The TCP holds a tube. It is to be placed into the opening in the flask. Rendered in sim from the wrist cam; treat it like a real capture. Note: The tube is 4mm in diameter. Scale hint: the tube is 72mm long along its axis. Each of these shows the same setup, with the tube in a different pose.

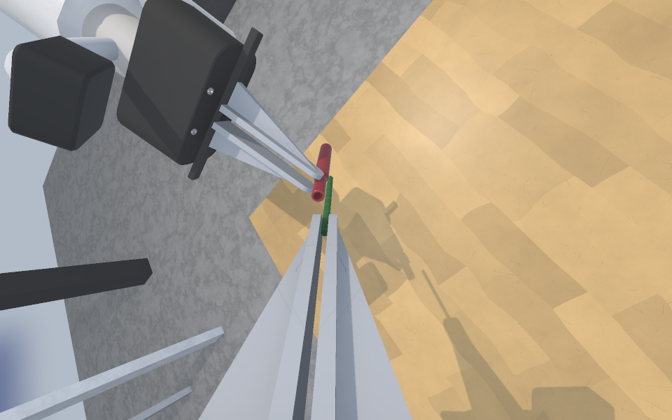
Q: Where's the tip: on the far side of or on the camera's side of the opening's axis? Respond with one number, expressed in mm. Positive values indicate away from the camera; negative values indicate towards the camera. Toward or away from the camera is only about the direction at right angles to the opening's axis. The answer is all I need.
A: -17
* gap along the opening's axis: 1 mm

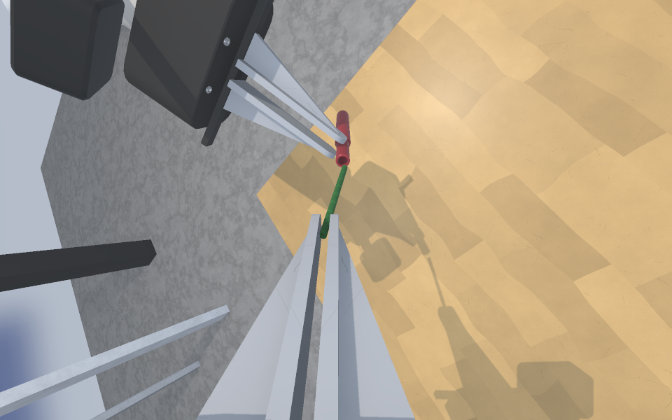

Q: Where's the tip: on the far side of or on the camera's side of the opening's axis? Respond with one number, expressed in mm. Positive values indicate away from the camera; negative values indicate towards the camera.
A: 2
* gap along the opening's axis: 6 mm

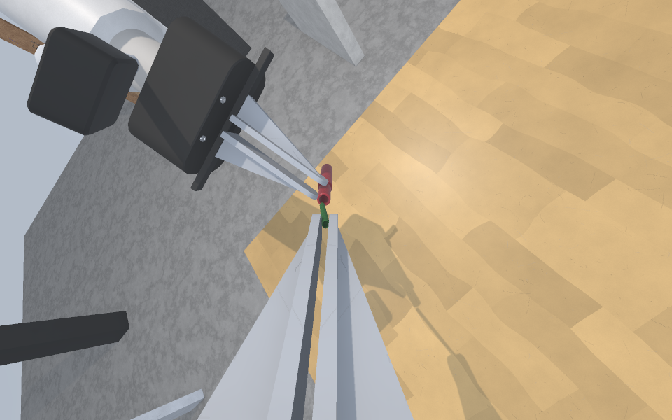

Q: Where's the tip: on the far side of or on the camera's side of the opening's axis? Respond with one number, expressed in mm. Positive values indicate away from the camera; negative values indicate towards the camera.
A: 4
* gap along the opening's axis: 3 mm

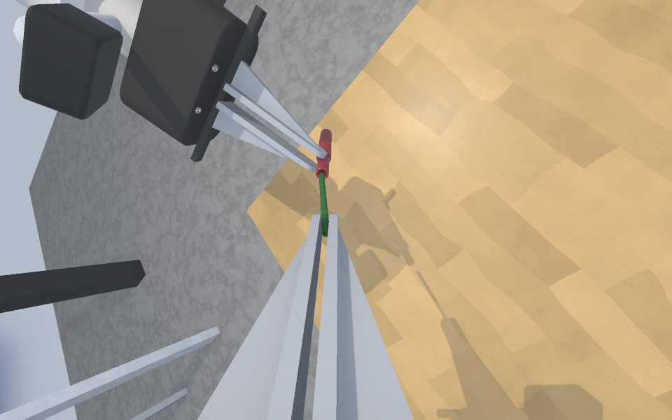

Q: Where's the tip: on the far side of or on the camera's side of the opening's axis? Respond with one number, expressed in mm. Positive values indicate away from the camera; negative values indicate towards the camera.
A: -5
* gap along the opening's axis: 14 mm

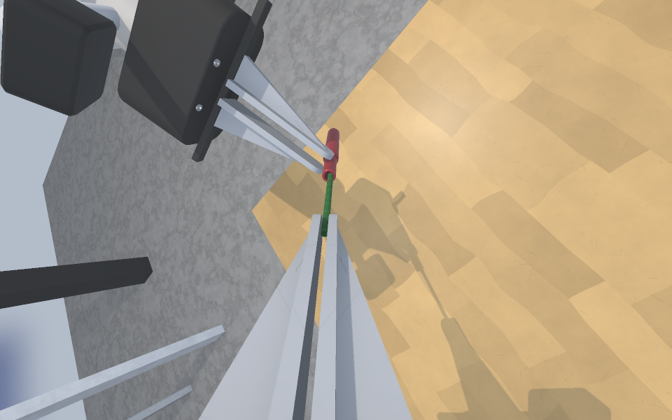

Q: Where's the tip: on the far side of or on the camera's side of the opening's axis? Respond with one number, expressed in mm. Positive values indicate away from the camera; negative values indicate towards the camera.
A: -1
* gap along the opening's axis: 1 mm

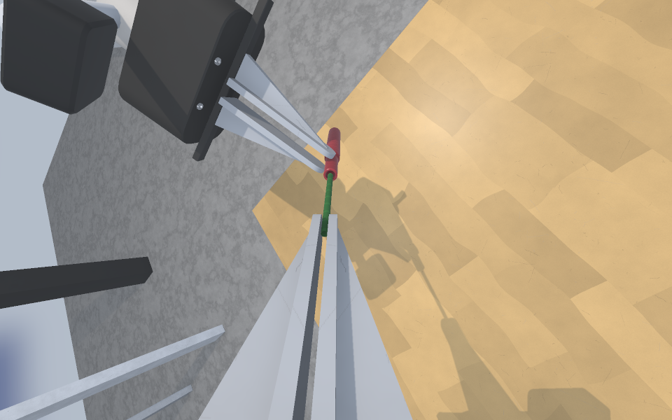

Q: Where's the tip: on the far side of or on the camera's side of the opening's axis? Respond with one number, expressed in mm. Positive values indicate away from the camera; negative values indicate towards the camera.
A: 0
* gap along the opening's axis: 0 mm

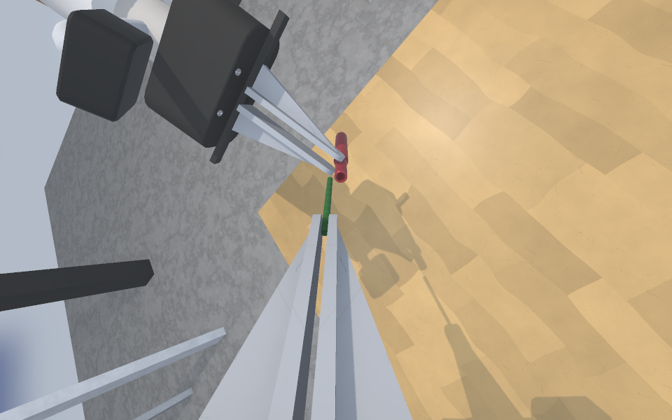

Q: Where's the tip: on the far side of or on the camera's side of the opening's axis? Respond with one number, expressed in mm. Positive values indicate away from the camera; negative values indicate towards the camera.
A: -3
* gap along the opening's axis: 12 mm

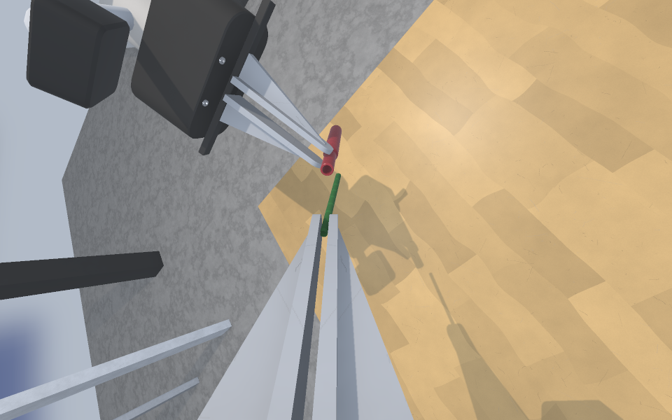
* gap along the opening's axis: 10 mm
